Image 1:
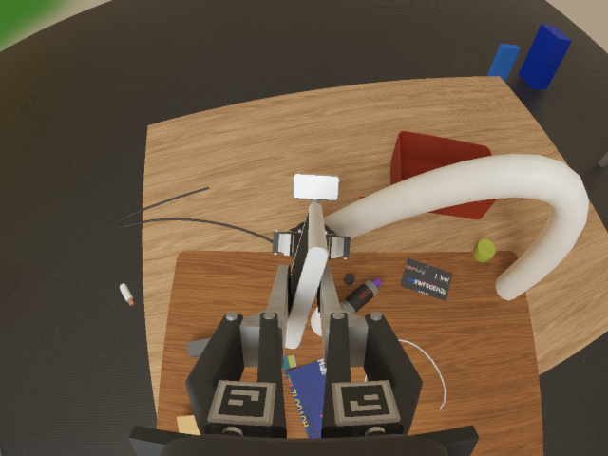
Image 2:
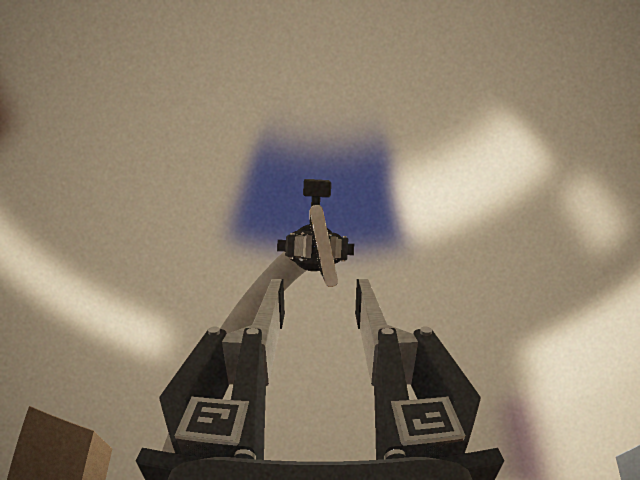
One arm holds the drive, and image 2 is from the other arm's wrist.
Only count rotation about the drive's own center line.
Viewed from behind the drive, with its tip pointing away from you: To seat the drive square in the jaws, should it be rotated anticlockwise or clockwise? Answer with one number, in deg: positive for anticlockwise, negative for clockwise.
15

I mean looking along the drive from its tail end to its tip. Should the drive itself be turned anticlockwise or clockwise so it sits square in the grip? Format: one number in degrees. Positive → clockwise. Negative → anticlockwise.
-15

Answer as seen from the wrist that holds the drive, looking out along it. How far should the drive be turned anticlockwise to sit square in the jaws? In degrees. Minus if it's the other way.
15

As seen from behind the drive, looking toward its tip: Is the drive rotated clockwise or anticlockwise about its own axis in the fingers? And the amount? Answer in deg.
15 degrees clockwise
